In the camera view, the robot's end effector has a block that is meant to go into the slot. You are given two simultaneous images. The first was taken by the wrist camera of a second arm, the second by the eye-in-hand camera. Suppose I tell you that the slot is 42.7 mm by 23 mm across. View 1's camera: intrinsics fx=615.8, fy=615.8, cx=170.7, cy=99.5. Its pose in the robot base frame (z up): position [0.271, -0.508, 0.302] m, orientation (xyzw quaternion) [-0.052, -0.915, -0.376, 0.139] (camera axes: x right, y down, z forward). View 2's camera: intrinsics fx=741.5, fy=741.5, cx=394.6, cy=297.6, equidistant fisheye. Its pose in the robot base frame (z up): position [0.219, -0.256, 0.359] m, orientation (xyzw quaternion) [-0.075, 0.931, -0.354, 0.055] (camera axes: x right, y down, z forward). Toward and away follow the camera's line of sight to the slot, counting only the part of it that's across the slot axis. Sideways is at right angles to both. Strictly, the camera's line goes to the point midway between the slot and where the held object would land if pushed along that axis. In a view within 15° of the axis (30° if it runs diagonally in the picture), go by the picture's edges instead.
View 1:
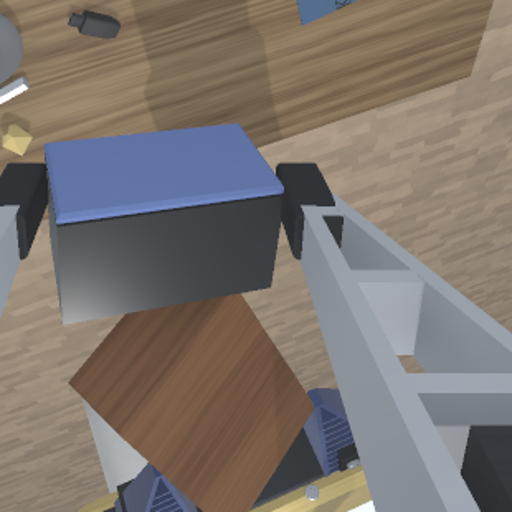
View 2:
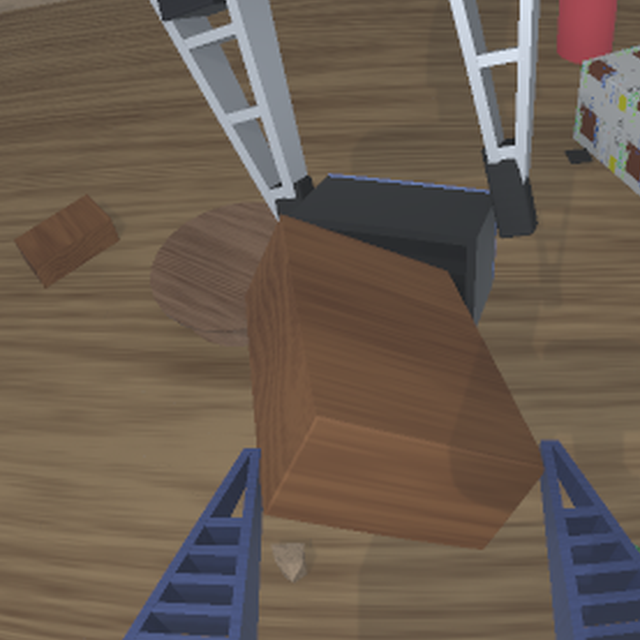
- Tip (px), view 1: (150, 332)
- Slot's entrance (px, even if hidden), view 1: (156, 262)
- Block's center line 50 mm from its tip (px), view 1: (229, 424)
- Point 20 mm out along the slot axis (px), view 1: (153, 322)
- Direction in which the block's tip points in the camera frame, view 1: [-0.43, -0.73, -0.54]
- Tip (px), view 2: (347, 282)
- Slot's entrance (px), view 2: (380, 276)
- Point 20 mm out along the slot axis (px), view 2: (353, 320)
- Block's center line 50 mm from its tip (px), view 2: (391, 431)
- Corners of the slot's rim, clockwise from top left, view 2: (297, 225), (466, 246), (464, 328), (305, 303)
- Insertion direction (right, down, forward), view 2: [0.30, -0.52, 0.80]
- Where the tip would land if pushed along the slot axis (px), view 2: (369, 250)
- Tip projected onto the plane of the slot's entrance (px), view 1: (152, 284)
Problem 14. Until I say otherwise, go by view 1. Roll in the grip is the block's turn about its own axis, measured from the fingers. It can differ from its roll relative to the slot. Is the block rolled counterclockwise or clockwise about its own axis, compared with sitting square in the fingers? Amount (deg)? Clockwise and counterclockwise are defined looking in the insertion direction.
Clockwise, 28 deg
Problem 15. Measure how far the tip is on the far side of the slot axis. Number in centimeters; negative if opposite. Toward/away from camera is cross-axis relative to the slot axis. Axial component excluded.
-0.73
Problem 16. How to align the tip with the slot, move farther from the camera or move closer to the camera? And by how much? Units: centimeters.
Farther, 0.73 cm
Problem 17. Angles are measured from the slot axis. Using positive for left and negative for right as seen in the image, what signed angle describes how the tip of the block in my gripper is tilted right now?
28°
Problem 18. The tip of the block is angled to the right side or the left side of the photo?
It is angled to the left side.
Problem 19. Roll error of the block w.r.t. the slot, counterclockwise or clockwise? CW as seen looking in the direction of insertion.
Clockwise
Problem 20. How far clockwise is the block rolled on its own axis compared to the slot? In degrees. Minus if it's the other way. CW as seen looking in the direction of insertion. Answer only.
28
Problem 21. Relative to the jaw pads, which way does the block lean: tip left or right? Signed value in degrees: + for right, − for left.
-11
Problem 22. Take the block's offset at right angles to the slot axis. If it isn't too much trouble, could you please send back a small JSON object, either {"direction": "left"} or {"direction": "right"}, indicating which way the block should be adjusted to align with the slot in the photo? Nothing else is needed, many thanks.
{"direction": "right"}
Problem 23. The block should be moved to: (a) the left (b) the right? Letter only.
b
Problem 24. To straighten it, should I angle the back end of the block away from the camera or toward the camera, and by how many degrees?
Toward the camera, 9 degrees
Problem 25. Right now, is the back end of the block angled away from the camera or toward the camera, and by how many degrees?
Away from the camera, 9 degrees
